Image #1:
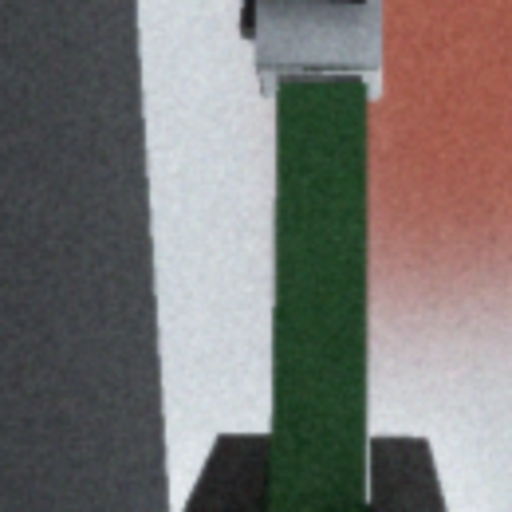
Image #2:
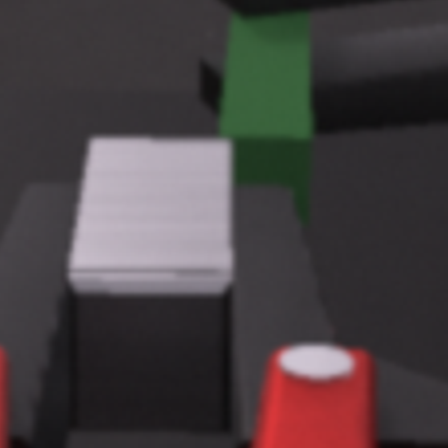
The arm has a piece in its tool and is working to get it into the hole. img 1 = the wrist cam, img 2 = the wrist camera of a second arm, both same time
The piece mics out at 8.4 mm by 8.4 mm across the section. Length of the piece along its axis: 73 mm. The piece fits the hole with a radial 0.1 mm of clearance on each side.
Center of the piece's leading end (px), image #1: (323,96)
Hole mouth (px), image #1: (319,85)
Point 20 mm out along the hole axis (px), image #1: (316,287)
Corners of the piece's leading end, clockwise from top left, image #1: (276,82), (367,82), (368,108), (281,108)
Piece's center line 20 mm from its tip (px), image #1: (321,310)
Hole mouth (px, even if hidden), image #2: (160,203)
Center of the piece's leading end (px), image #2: (264,180)
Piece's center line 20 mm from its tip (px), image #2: (268,96)
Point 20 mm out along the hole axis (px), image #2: (166,117)
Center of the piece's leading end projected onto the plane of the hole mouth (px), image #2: (265,196)
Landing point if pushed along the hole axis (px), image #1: (324,59)
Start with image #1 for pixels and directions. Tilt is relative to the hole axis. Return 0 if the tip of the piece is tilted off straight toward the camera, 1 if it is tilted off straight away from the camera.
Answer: 1
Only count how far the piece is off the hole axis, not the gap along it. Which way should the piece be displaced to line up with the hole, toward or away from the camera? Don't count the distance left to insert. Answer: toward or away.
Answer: away
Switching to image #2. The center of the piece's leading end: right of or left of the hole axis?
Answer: Right
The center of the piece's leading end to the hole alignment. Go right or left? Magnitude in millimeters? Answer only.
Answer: 9.4 mm left
